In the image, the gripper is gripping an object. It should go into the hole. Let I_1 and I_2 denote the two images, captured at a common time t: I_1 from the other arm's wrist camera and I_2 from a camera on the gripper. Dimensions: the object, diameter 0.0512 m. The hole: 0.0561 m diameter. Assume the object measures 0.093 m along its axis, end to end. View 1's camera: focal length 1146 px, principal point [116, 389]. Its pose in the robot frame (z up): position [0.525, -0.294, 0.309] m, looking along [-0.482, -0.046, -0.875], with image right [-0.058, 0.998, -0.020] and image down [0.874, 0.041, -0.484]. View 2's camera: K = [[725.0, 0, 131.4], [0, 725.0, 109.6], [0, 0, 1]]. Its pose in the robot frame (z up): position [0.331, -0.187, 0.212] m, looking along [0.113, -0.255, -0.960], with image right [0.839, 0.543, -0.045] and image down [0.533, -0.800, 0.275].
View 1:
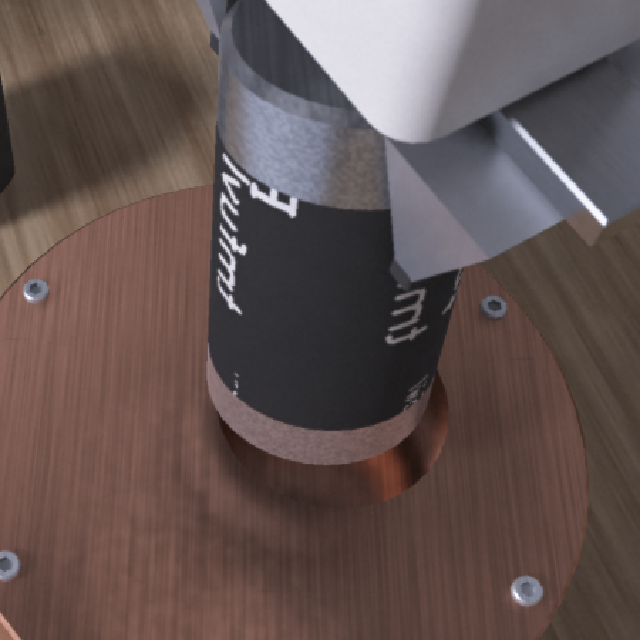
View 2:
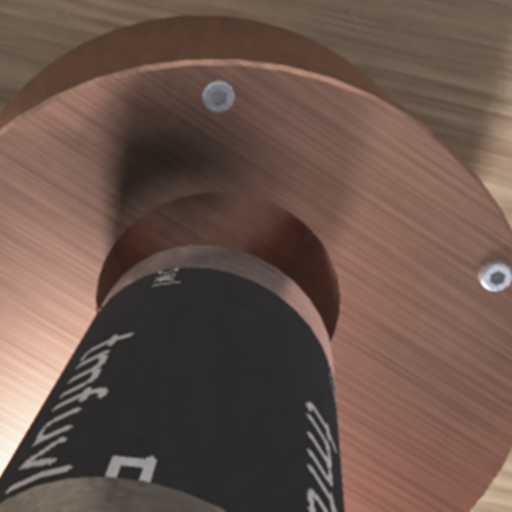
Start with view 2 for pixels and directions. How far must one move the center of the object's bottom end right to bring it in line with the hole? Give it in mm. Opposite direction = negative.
2.6
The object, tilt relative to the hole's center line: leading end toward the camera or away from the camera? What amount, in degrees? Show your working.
Leading end at [210, 353]
30 mm back along its center line: [190, 438]
If it were straight, that would be at [220, 453]
The difference has a component of 15.2 px toward the camera
At about 4.7 px/mm, that's 15.2 / 4.7 = 3.2 mm
Its tail end leans asin(3.2 / 30) = 6° that way, so its leading end points away from the camera
Final answer: away, 6 degrees
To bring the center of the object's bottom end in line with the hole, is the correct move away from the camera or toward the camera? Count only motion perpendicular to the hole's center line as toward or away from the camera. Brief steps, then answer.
View 2: leading end at [210, 353], hole at [216, 305]
View 1: leading end at [316, 382], hole at [331, 401]
Let g be the gap along the axis, d the offset away from view 2's camera, and s the offset to the right in view 2
s ≈ -2.6 mm
In view 2 it looks 9.8 mm out along the axis: 0.52 g + 0.86 d + 0.01 s = 9.8
In view 1 it looks 3.3 mm out along the axis: 0.5 g - 0.73 d - 0.48 s = 3.3
Solving: g = 11.0 mm, d = 4.8 mm
Final answer: toward
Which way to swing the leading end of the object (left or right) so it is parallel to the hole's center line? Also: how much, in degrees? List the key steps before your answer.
Leading end at [210, 353]
30 mm back along its center line: [190, 438]
If it were straight, that would be at [220, 453]
The difference has a component of 28.4 px left
At about 5.62 px/mm, that's 28.4 / 5.62 = 5.1 mm
Its tail end leans asin(5.1 / 30) = 10° that way, so its leading end points right
Final answer: left, 10 degrees
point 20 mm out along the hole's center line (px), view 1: [344, 360]
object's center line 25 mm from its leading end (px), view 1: [327, 307]
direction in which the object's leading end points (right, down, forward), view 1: [0.04, 0.65, 0.76]
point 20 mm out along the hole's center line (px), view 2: [223, 357]
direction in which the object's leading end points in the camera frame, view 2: [0.22, -0.19, 0.96]
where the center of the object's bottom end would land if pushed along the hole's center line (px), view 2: [207, 324]
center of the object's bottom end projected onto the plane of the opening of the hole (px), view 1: [309, 404]
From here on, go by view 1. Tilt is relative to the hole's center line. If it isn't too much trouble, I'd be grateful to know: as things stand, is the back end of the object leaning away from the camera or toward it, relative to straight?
Away
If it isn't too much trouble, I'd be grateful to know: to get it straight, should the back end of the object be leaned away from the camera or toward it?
Toward
